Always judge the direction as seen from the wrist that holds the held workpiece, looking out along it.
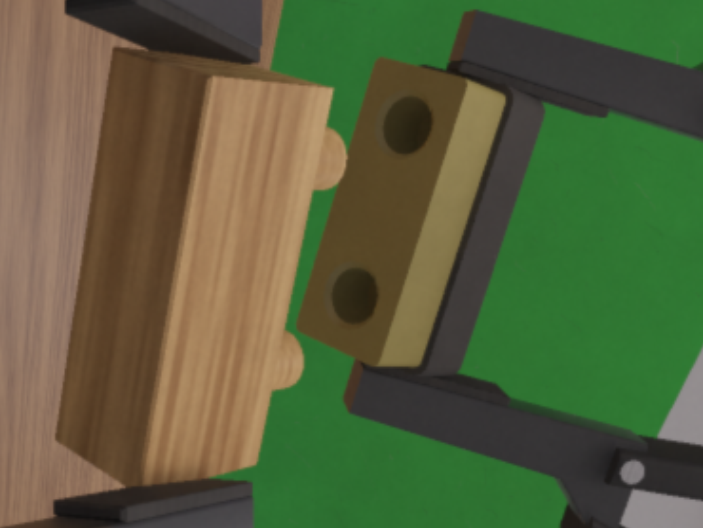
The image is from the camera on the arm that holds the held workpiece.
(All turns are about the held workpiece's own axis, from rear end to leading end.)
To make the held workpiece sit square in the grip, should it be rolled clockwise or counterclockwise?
Counterclockwise
